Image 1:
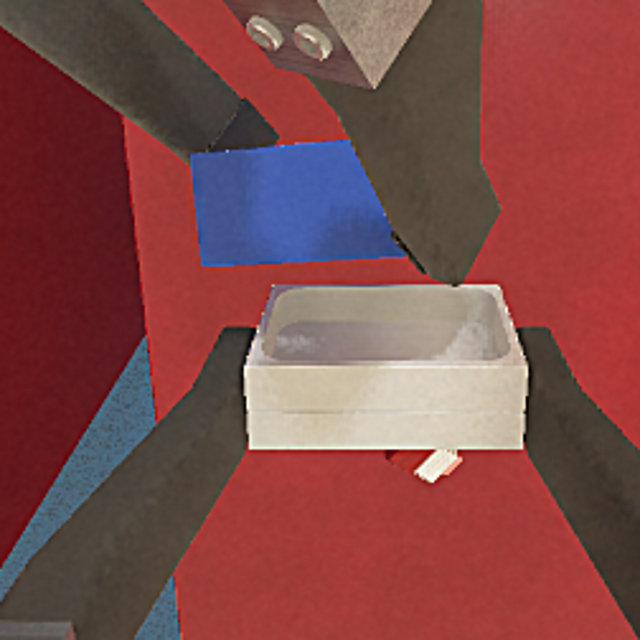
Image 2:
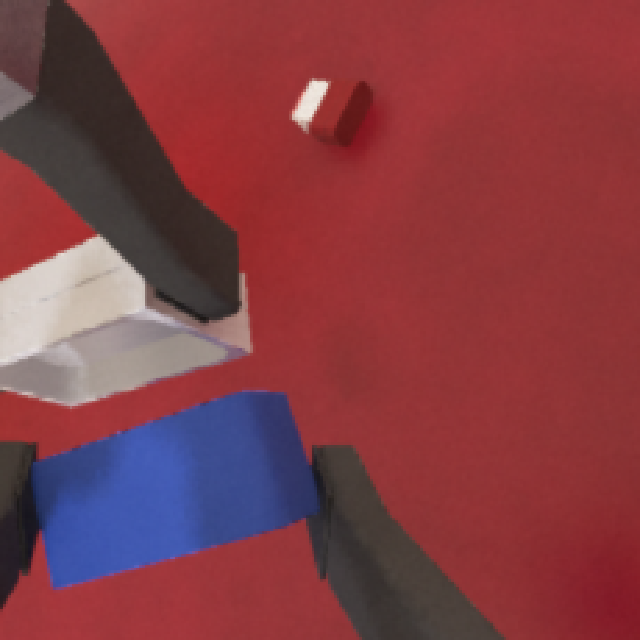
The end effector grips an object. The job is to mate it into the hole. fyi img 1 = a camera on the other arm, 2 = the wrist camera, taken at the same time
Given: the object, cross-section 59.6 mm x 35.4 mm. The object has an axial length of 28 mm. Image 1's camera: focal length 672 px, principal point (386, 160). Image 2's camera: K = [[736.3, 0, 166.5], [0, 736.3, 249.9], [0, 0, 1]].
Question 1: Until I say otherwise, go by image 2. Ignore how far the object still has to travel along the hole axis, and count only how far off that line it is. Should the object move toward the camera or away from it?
away
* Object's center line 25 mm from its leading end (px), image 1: (319, 153)
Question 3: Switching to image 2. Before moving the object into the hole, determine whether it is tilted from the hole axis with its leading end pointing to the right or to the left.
Left
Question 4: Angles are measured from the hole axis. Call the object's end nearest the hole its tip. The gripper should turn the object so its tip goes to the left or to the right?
So the tip goes to the right.
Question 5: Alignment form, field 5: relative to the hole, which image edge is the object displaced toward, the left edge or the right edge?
Right edge
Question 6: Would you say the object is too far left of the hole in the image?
No
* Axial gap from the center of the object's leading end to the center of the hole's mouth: 19 mm
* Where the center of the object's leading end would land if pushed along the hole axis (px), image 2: (156, 356)
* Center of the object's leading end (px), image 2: (158, 429)
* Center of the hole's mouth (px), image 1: (386, 320)
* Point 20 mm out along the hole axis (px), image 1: (386, 250)
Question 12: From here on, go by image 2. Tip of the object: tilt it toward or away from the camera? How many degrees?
Away, 7°
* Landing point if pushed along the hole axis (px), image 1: (330, 312)
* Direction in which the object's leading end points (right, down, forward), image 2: [-0.27, -0.91, 0.33]
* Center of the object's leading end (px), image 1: (328, 248)
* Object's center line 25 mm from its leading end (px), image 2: (186, 535)
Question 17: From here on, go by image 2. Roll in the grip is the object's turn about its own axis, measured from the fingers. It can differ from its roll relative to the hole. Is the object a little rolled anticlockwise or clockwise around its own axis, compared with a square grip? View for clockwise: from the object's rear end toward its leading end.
Anticlockwise
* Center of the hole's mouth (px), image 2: (101, 366)
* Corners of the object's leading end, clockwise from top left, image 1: (191, 268), (249, 243), (449, 231), (432, 255)
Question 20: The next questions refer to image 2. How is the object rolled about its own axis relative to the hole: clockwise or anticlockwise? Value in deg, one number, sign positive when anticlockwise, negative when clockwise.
-11
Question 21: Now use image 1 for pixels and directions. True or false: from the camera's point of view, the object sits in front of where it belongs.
False
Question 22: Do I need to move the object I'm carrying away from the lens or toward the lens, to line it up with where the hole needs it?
I need to move it toward the lens.
